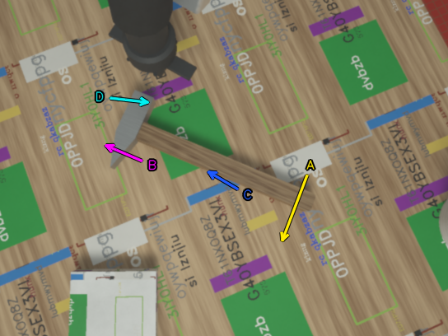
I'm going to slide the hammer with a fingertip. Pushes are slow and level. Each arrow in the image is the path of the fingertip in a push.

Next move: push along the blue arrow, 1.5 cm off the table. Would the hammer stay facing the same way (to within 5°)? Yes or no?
Yes
